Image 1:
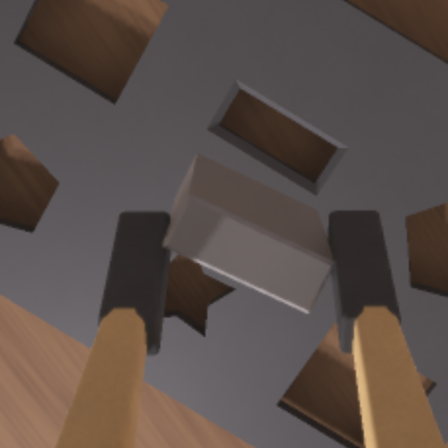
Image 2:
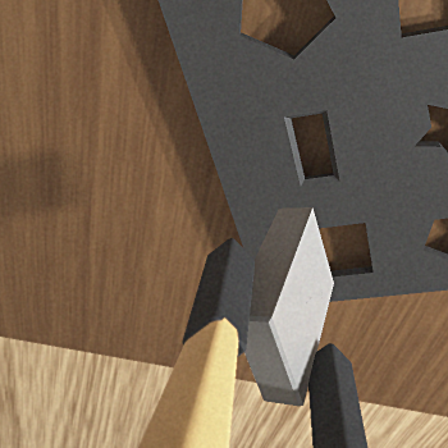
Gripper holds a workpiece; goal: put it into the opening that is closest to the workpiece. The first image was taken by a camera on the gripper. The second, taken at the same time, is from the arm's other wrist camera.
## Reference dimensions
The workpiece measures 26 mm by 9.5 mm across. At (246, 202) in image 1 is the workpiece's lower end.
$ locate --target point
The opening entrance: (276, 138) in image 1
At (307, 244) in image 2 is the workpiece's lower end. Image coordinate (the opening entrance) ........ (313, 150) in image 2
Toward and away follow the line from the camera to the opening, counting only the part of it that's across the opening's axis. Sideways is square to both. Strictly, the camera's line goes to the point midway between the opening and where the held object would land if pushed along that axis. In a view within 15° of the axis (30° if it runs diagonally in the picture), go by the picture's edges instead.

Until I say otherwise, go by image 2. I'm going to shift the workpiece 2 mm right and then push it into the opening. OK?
Not yet. Swing the workpiece's tail end 14° right and 4° away from the camera, pivoting on its leading end. Turn it 4° clockwise, as seen from its tail end. Then make that move, and guide it straight in.
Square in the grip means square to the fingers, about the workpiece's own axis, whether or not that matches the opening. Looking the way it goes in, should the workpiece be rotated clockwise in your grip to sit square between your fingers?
No
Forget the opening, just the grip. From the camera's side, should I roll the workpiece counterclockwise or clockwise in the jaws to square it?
counterclockwise
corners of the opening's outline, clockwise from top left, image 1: (238, 89), (337, 149), (313, 186), (216, 127)
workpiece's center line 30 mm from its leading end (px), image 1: (249, 245)
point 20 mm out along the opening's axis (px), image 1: (262, 167)
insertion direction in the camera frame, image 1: [0.17, -0.29, 0.94]
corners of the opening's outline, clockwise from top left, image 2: (290, 120), (322, 115), (334, 178), (304, 182)
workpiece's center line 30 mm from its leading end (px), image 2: (274, 341)
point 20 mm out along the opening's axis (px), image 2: (314, 186)
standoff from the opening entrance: 45 mm
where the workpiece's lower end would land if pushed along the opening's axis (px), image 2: (306, 150)
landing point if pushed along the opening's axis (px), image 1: (282, 131)
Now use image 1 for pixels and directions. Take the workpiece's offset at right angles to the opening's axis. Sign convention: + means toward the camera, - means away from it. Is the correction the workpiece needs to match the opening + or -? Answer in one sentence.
The correction is -.
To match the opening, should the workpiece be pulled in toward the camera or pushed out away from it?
Pushed out
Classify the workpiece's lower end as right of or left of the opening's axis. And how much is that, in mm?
0 mm
